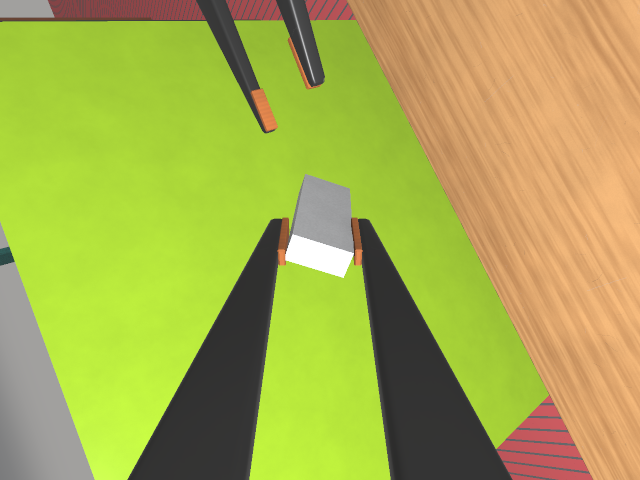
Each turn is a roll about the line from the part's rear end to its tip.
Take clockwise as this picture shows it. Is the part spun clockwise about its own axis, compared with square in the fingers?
Yes
